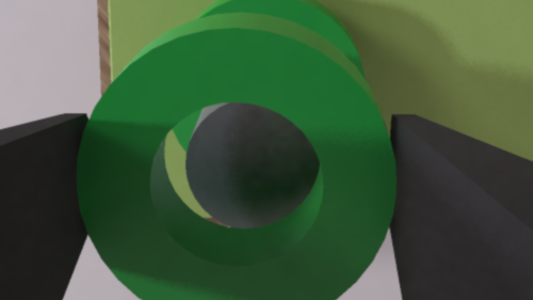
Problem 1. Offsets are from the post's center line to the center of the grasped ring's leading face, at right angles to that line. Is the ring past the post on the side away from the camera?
No
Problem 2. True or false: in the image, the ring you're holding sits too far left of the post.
True
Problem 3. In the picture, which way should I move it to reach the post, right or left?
right
